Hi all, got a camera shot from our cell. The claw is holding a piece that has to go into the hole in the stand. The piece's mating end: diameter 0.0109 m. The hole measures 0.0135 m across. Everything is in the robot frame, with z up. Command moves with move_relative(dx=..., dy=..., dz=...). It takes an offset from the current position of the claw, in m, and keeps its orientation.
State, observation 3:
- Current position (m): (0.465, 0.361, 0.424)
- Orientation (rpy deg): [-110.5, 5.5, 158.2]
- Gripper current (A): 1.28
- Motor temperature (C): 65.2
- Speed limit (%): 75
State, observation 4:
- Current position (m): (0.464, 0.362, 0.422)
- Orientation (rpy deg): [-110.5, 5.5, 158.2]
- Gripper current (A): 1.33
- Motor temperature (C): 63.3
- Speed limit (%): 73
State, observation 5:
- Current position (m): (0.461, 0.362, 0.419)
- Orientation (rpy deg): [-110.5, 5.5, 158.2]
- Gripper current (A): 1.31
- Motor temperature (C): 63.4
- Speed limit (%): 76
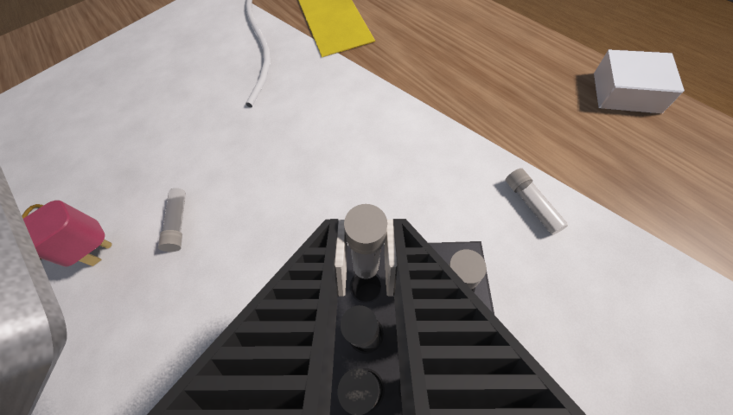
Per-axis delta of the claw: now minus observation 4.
(-0.003, 0.000, -0.003)

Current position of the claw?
(0.461, 0.362, 0.419)
